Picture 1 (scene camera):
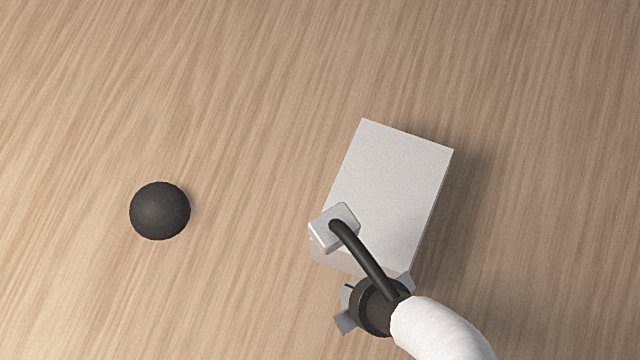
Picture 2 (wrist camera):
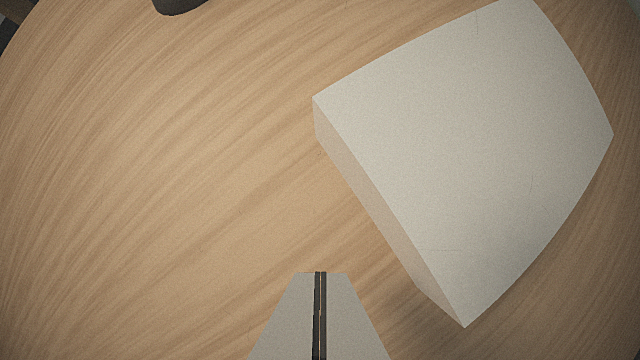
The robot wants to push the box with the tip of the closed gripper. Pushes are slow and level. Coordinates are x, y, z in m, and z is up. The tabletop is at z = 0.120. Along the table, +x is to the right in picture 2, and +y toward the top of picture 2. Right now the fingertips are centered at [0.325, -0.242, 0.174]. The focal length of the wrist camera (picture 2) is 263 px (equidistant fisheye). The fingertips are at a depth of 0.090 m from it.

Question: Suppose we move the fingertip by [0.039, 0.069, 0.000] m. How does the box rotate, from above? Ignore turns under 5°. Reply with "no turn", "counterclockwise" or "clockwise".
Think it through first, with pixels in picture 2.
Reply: The push goes from [320, 280] to [418, 97].
In picture 2, it goes mostly up.
The center of mass is at [491, 130]. Projected to the push's height, it's at [519, 117].
The push's line passes left of the center of mass.
Pushing up, left of the center of mass, turns it clockwise.
Answer: clockwise
